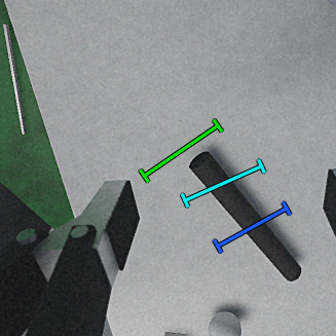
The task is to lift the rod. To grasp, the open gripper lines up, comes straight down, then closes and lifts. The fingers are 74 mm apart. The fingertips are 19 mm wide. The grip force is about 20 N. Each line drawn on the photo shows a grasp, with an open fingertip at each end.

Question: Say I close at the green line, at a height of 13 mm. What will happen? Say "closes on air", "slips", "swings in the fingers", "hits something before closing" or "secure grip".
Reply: closes on air
